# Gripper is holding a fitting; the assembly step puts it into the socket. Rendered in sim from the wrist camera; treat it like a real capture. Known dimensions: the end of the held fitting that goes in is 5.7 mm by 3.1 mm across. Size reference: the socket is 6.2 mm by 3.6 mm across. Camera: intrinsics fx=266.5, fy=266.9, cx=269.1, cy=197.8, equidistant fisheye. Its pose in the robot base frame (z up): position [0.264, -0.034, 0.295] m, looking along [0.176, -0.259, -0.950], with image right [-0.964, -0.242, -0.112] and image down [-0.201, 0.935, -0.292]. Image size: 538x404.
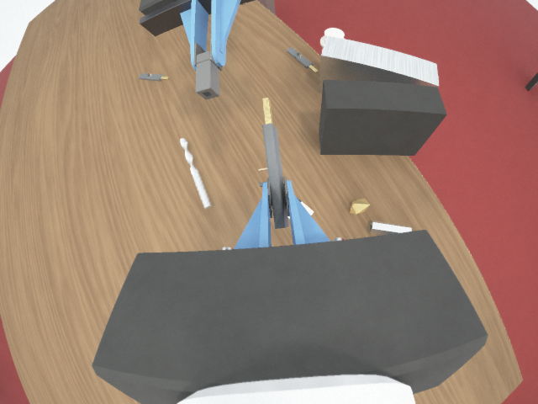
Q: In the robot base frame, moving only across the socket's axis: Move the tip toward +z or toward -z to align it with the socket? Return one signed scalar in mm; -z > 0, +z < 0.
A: -10.2

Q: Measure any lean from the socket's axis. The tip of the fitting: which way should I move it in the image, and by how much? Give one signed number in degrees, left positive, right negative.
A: -2°

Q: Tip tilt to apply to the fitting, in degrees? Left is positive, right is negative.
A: -2°

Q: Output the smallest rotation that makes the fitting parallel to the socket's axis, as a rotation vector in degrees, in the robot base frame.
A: [0, -1, -2]

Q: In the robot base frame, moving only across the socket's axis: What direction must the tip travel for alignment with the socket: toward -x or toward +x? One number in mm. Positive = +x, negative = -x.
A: 26.7

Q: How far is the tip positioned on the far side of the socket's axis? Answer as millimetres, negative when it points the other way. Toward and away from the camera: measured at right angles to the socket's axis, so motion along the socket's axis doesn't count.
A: 4.9

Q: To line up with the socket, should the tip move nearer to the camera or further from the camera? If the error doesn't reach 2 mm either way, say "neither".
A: nearer

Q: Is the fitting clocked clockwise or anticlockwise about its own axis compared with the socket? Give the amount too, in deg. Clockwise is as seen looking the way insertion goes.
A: Can't tell exactly from this view: probably between 13° clockwise and 30° anticlockwise. A closer look or another angle would help.

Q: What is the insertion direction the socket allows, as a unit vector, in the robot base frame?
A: [0.29, -0.93, 0.23]

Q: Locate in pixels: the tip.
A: [266, 99]

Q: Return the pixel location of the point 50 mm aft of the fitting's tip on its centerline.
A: [278, 193]

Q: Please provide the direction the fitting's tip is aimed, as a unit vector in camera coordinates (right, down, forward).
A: [-0.12, -0.99, 0.09]

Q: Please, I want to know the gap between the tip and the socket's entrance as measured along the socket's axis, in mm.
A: 2.8 mm

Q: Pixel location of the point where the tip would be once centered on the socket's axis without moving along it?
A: [207, 99]

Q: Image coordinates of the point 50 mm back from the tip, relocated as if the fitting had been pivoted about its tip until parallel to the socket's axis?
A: [274, 193]

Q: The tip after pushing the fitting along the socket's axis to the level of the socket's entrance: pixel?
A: [265, 95]
